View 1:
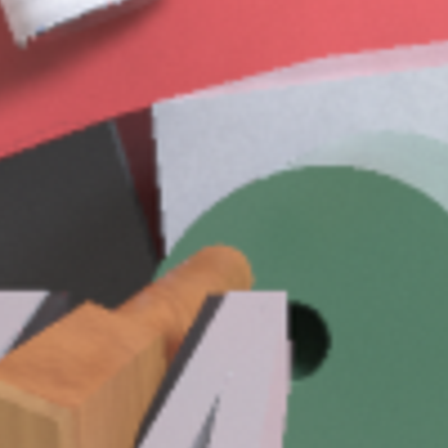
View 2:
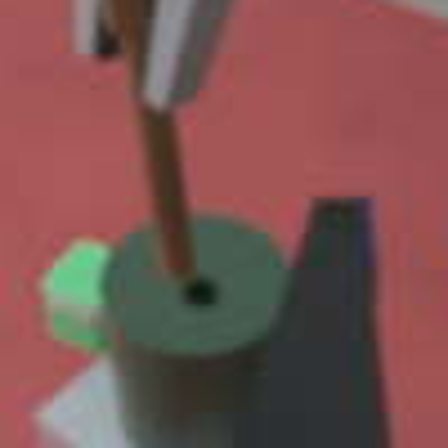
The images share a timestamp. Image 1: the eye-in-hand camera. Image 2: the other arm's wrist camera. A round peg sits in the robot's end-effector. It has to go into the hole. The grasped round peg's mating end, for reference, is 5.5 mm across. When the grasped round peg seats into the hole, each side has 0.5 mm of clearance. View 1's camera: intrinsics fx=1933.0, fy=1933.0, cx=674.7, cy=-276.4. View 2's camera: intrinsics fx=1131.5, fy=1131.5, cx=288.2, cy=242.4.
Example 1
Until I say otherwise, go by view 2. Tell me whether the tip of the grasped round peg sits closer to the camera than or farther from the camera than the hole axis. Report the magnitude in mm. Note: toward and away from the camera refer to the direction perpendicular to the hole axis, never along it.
Closer, 7.0 mm
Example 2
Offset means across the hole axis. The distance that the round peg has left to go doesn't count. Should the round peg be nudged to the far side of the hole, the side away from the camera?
Yes
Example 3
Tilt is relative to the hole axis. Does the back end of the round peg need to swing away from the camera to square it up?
No
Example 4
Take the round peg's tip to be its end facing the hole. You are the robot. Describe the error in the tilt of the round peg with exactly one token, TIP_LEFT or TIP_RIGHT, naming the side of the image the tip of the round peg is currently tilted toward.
TIP_RIGHT
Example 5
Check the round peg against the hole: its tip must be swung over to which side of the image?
Left
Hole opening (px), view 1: (290, 342)
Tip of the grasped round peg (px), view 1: (217, 280)
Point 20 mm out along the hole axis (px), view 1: (236, 395)
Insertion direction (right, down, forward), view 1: [0.00, 0.12, 0.99]
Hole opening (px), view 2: (202, 292)
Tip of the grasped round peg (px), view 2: (179, 270)
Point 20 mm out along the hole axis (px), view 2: (199, 202)
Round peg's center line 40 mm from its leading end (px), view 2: (143, 43)
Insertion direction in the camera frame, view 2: [-0.03, 0.70, 0.71]
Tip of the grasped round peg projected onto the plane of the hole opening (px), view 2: (182, 326)
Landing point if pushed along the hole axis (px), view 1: (252, 255)
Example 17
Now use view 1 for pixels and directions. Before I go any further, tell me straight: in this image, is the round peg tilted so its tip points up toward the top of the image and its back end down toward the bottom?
No
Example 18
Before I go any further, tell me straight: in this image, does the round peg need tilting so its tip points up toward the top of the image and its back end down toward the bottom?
Yes
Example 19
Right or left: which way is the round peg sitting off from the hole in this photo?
left
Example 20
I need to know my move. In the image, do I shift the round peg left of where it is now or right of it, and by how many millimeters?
Right of it, 3.3 mm
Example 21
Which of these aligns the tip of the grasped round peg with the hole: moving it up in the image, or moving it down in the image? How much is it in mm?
Down, 7.1 mm
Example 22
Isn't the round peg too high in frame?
Yes
